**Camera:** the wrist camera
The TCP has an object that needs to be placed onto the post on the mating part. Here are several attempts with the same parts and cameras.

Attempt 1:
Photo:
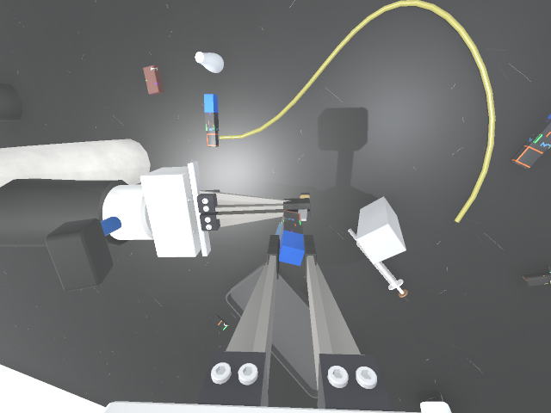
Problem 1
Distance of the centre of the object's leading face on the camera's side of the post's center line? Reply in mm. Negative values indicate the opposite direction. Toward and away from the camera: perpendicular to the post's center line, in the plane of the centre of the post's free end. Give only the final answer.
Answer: 3.7

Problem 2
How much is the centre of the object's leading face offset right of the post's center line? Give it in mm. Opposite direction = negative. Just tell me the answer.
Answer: -9.6
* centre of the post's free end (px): (301, 220)

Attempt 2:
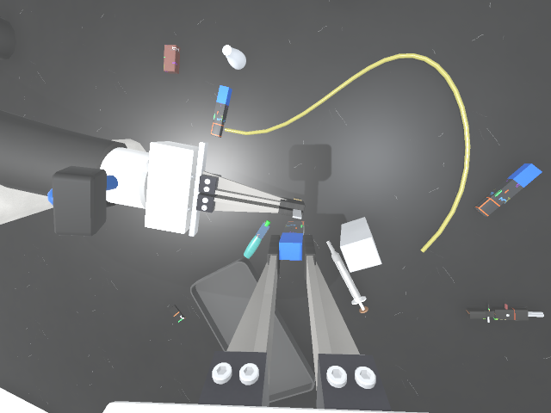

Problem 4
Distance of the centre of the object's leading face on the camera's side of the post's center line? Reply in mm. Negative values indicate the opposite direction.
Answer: -1.2

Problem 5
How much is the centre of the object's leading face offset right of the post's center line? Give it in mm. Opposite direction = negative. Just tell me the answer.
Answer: -0.5
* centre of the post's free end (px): (297, 217)

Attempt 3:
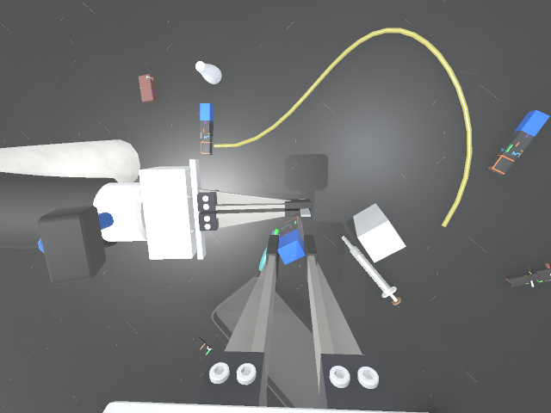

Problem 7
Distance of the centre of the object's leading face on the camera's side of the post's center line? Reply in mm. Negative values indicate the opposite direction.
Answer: -3.7

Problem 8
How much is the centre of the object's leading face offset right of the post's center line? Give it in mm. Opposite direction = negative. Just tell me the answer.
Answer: -12.0
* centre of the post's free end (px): (305, 215)

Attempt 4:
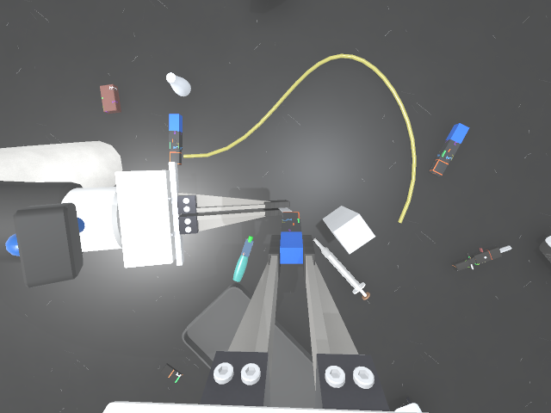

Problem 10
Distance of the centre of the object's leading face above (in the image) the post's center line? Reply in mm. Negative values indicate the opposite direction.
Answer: -0.1

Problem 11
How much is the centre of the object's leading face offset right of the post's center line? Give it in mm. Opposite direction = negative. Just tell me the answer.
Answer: -0.1
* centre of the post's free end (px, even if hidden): (287, 212)
